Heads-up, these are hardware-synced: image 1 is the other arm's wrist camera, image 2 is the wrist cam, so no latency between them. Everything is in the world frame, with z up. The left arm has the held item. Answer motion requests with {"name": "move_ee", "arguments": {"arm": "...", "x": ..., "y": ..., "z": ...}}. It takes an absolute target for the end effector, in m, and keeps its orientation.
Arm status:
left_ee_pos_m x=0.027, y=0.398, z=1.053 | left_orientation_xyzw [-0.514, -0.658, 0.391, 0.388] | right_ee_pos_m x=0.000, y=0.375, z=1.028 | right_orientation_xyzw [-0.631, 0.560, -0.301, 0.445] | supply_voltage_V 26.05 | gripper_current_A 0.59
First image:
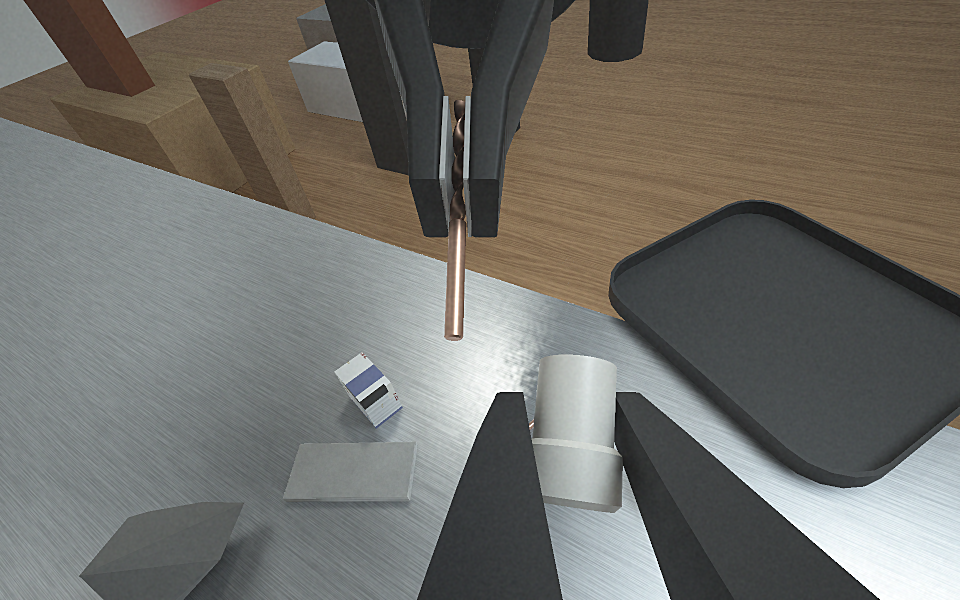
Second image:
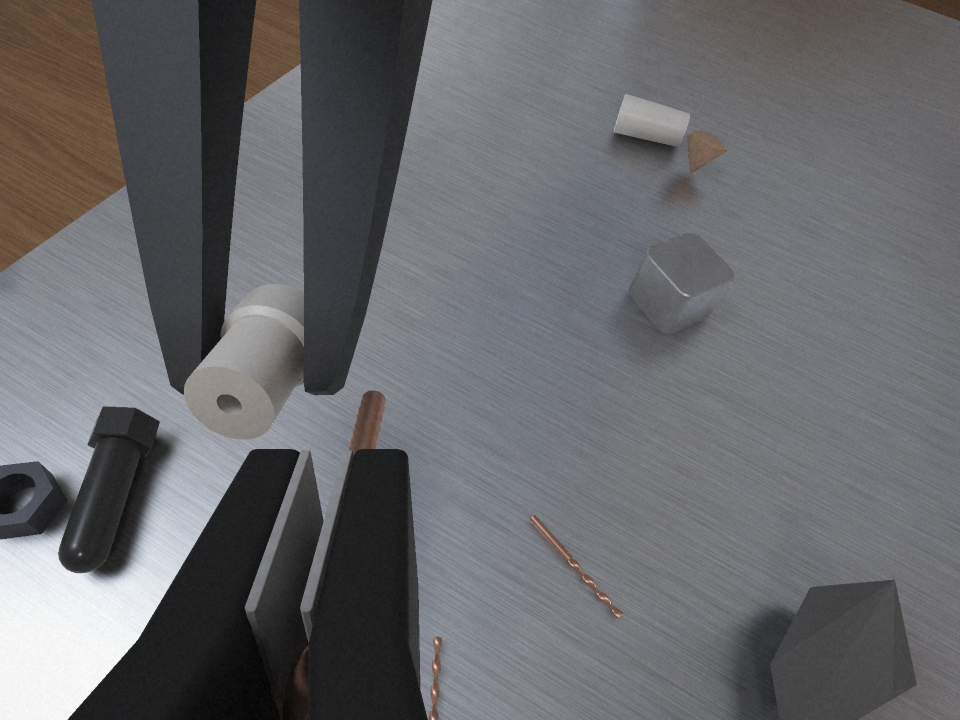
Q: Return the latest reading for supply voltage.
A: 26.05 V
